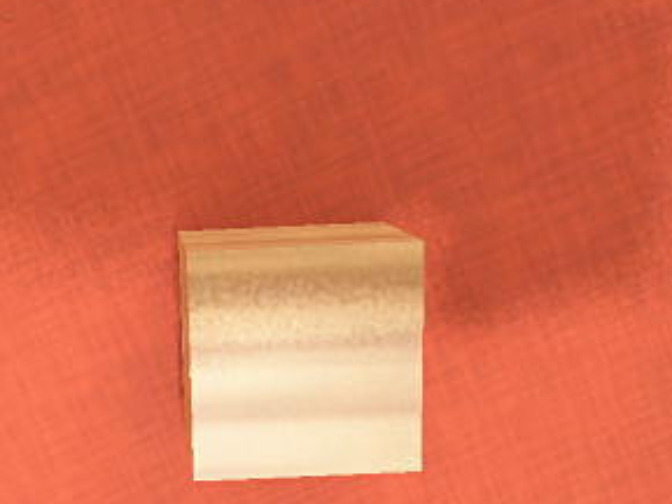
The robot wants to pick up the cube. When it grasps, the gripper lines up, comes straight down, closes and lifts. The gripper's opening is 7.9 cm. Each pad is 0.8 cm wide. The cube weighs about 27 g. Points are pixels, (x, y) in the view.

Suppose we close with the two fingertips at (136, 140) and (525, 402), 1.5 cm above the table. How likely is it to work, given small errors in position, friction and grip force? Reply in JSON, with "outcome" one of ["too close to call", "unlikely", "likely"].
{"outcome": "too close to call"}
